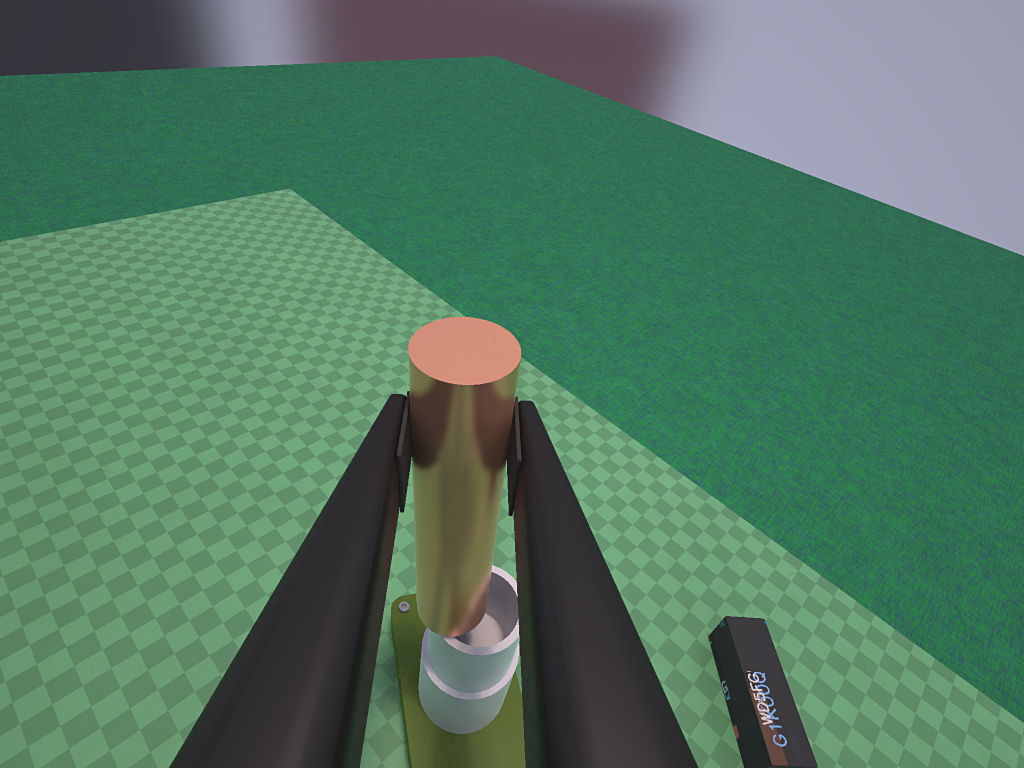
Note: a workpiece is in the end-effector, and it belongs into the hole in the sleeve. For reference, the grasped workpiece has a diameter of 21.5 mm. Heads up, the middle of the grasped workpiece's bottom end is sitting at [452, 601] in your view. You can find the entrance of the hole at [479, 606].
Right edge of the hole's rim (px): [519, 613]
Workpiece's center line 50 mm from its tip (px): [457, 501]
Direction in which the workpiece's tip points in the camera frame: [-0.10, 0.75, 0.66]
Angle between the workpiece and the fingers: 90 degrees
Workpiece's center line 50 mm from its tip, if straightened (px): [466, 503]
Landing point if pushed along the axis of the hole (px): [451, 604]
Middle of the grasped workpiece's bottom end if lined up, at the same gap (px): [480, 603]

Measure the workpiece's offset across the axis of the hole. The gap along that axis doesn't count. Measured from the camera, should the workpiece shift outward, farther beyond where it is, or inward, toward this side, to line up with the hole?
Outward

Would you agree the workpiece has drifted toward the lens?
Yes

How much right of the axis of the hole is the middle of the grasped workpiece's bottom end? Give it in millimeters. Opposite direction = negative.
-8.6

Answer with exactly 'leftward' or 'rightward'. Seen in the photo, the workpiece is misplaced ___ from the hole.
leftward

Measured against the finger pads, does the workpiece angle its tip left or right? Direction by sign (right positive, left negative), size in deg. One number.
0

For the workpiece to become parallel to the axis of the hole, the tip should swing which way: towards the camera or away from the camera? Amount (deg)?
0 degrees

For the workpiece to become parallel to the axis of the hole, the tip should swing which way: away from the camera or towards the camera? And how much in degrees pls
0 degrees
